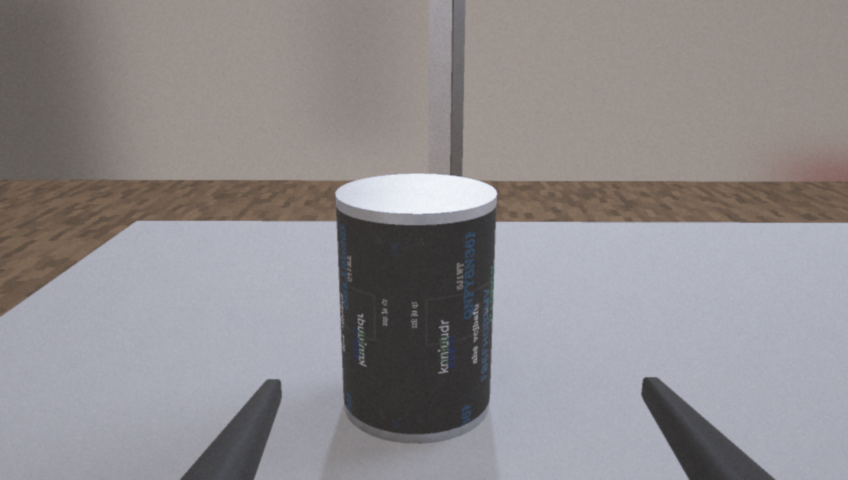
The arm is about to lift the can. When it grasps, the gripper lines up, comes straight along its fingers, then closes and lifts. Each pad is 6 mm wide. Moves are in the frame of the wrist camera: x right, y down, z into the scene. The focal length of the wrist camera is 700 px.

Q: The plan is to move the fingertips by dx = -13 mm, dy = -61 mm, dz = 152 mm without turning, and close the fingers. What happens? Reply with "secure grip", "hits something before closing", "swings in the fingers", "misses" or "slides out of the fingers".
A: misses

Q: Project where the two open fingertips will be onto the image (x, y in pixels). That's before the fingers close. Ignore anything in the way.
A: (323, 174) and (505, 174)
